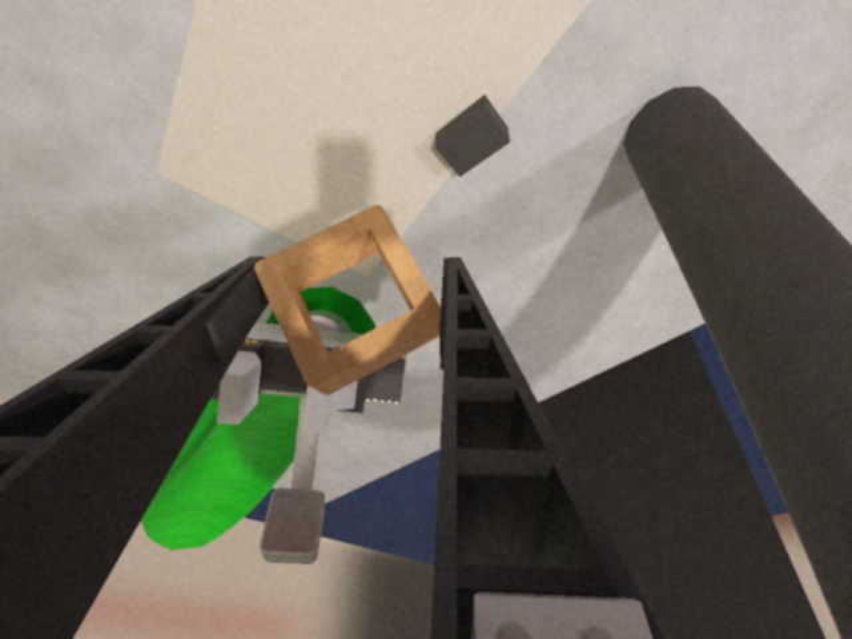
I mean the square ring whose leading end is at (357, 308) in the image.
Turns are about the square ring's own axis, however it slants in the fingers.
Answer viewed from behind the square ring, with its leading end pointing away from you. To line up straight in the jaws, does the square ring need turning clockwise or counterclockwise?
Clockwise
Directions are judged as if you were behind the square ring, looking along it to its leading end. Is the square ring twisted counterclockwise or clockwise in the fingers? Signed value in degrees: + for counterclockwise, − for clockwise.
30
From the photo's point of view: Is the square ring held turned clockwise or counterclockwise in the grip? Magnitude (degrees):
30° counterclockwise
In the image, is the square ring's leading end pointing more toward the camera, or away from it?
Away
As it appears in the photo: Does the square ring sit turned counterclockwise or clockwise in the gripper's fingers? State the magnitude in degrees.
30° counterclockwise
